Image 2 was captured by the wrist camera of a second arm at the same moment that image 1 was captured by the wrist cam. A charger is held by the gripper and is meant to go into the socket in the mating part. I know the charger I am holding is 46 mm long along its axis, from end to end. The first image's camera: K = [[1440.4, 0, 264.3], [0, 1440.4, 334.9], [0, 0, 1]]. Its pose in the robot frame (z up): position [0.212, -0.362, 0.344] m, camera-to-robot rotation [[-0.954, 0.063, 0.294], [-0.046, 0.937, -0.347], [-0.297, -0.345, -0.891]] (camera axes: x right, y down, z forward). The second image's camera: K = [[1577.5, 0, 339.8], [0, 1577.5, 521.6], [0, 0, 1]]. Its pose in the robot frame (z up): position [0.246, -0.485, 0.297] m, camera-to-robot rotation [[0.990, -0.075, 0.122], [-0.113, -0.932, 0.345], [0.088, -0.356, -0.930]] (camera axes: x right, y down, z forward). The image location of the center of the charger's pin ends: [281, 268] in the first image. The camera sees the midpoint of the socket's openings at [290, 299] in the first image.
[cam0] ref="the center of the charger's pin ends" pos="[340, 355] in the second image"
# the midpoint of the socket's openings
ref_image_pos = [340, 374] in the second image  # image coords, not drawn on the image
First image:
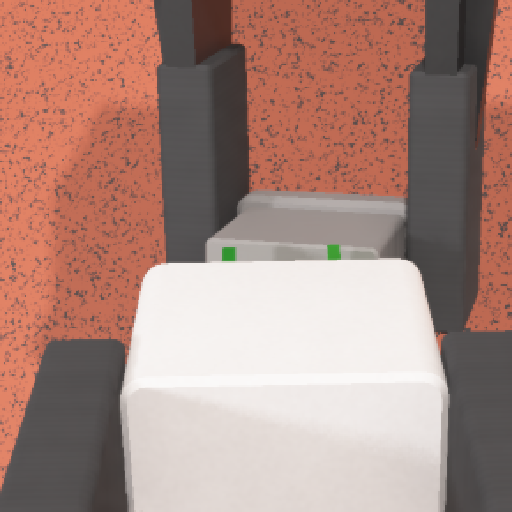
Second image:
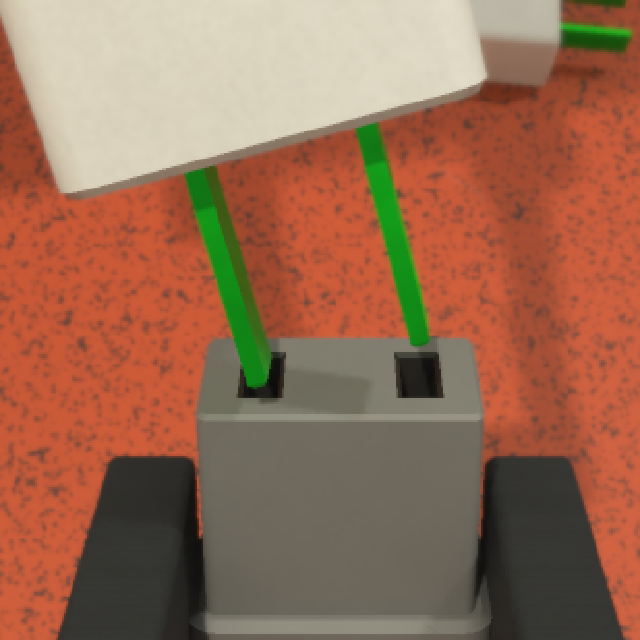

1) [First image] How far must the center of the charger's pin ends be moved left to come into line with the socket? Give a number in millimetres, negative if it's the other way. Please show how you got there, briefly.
Tip at [281, 268], socket at [290, 299]
Gap along the axis ≈ 4.2 mm
Pushed straight in, it lands at [290, 259]
Its miss has a component of 0.5 px left
Scale that way ≈ 7.69 px/mm
Offset = 0.5 / 7.69 = 0.1 mm
Answer: -0.1

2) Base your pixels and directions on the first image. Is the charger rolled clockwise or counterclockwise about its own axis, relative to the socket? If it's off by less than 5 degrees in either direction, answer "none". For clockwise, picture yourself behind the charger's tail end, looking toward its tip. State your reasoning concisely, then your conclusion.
Across its tip, its midline runs from [223, 269] to [339, 267]
Matched to the socket, that would run from [224, 269] to [339, 267]
So it's rolled about 0°
Answer: none

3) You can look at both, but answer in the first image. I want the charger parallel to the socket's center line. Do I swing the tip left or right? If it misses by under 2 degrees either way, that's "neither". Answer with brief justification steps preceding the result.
Tip at [281, 268]
30 mm back along its center line: [283, 381]
If it were straight, that would be at [208, 343]
The difference has a component of 71.7 px right
At about 9.26 px/mm, that's 71.7 / 9.26 = 7.7 mm
Its tail end leans asin(7.7 / 30) = 15° that way, so its tip points left
Answer: right

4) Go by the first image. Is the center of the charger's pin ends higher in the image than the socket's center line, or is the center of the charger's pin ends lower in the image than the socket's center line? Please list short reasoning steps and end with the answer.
Tip at [281, 268], socket at [290, 299]
Gap along the axis ≈ 4.2 mm
Pushed straight in, it lands at [290, 259]
Its miss has a component of 39.9 px toward the top of the picture
Scale that way ≈ 7.61 px/mm
Offset = 39.9 / 7.61 = 5.2 mm
Answer: higher

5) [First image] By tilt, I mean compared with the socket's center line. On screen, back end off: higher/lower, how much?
Lower, 8°

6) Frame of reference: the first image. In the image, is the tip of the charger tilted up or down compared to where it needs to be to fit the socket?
up
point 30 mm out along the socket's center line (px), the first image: [221, 377]
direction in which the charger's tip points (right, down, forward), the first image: [0.00, -0.44, 0.90]
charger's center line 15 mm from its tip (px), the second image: [288, 165]
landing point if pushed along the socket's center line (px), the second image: [340, 403]
